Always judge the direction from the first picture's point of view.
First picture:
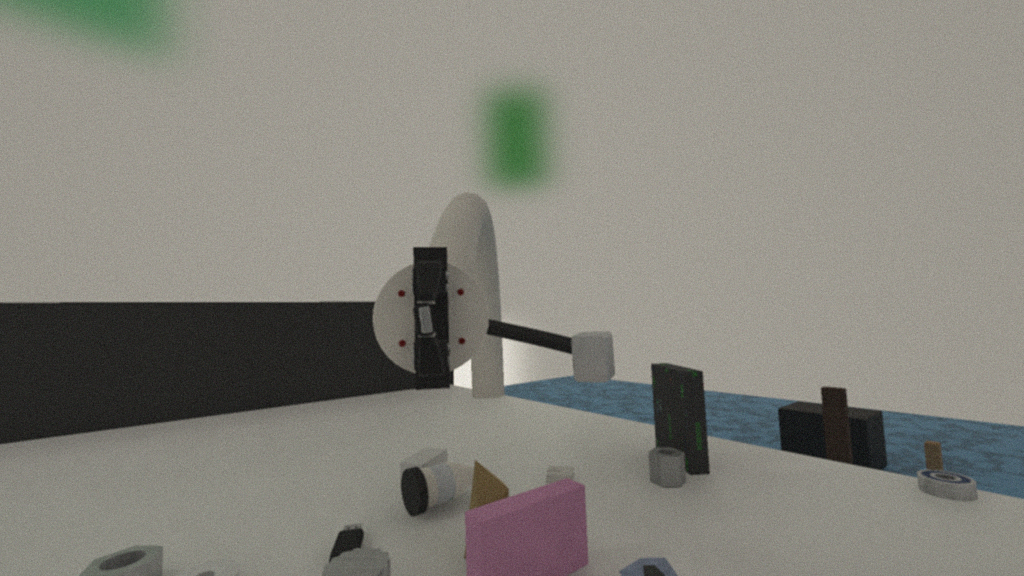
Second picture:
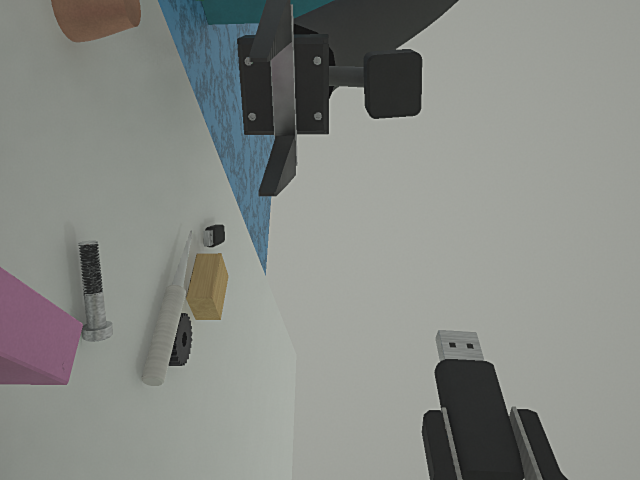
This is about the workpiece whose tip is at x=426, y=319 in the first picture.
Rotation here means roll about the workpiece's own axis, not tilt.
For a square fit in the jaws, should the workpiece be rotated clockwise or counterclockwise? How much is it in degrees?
7° clockwise
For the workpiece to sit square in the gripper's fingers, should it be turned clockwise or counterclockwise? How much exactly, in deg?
7° clockwise
